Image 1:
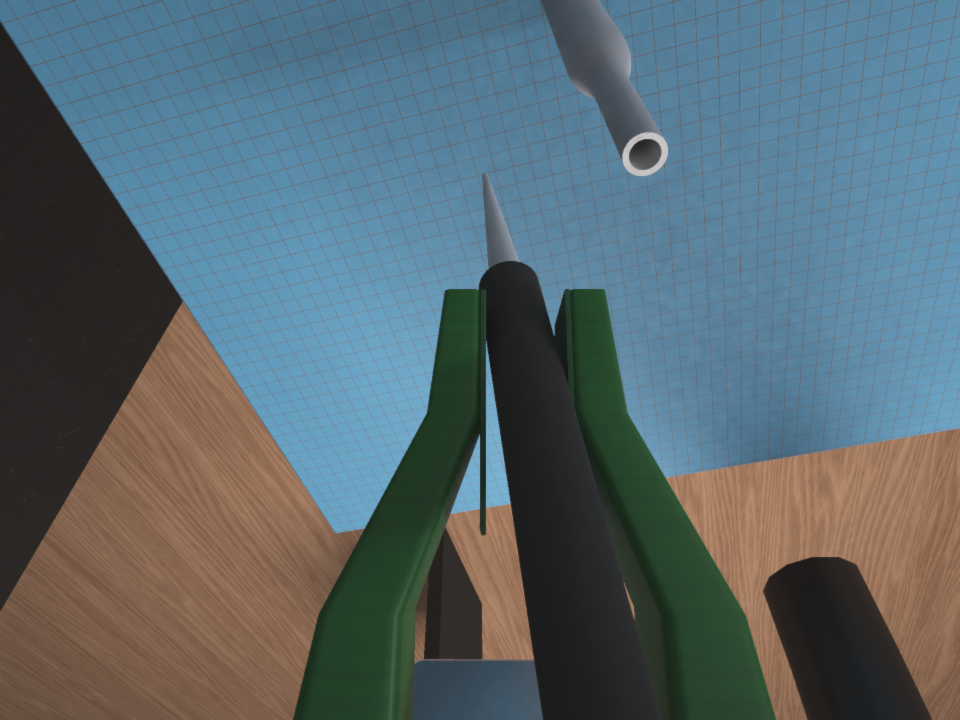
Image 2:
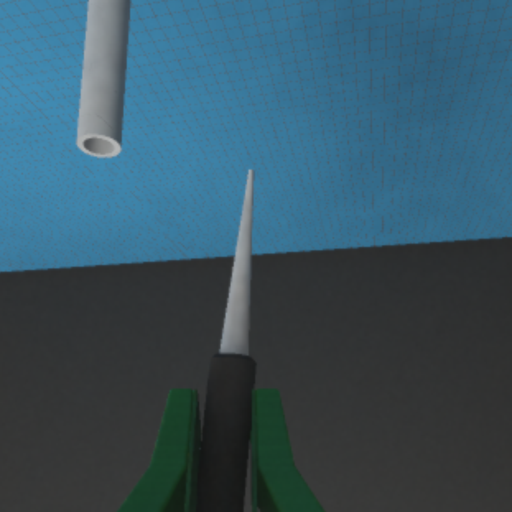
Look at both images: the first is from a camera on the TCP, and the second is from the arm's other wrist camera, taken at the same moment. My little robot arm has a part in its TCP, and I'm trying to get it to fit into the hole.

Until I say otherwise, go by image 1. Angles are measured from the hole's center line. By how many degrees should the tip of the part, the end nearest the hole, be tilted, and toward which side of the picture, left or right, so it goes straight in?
4° to the right

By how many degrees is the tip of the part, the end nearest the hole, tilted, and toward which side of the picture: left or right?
4° to the left

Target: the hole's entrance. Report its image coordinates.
(645, 154)

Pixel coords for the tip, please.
(484, 175)

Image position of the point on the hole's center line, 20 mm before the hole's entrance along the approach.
(666, 196)

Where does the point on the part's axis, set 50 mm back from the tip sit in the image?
(515, 316)

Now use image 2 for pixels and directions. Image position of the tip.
(251, 170)

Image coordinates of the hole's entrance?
(98, 146)

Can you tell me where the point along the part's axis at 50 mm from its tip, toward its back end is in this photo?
(229, 400)

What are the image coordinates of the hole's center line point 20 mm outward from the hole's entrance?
(92, 230)

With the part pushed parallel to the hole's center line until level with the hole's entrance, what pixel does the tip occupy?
(251, 144)

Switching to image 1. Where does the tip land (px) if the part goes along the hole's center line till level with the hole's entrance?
(484, 163)
